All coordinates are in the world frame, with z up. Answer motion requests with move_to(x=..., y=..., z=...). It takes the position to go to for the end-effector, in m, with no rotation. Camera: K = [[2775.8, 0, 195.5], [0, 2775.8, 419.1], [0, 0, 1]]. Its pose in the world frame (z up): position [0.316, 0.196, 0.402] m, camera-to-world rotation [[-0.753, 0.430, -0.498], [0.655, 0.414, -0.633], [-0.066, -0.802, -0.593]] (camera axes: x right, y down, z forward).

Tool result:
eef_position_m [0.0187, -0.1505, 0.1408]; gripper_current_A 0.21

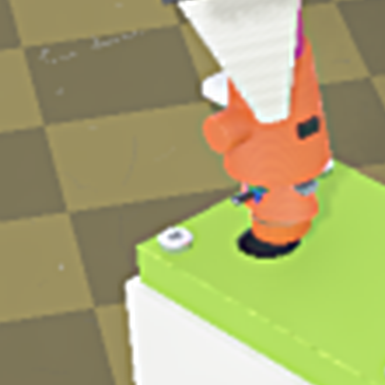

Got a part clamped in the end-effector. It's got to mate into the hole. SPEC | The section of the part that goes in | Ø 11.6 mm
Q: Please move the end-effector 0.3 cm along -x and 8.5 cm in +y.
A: move_to(x=0.0157, y=-0.0655, z=0.1408)
